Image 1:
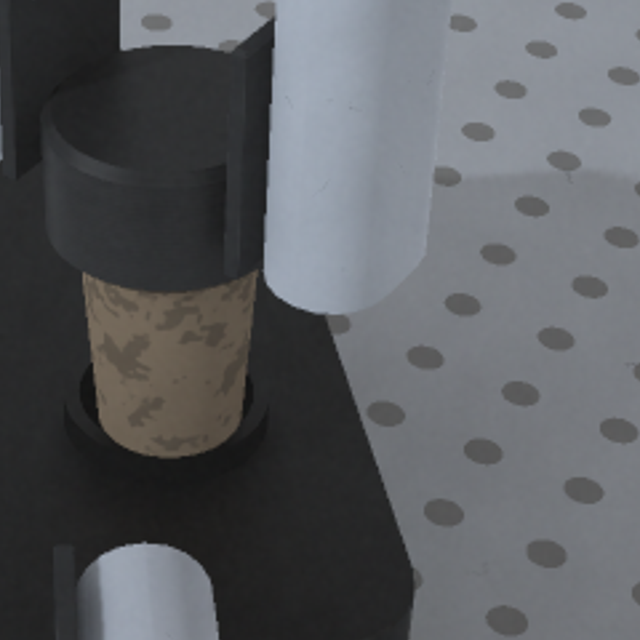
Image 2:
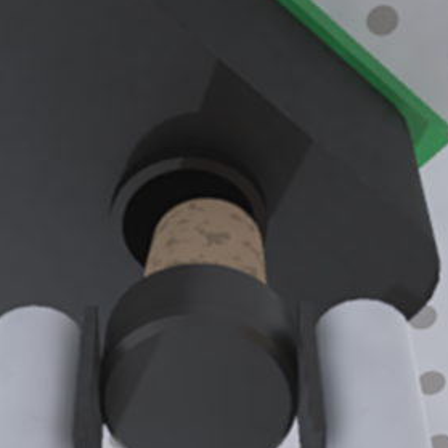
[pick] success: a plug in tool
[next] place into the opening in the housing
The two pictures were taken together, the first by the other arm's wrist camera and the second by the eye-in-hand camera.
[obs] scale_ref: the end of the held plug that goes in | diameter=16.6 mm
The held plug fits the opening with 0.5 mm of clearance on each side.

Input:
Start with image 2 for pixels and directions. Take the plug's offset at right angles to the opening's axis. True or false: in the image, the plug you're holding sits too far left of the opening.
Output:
False
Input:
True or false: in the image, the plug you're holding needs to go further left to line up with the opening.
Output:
True
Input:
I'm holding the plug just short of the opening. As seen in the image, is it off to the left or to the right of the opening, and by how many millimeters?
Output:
To the right, 2 mm
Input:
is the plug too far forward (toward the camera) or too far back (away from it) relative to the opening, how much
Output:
too far back, 3 mm
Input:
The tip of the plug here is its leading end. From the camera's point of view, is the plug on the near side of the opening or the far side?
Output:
The far side.
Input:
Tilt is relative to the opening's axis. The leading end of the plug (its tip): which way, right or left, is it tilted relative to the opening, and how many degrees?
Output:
Right, 2°
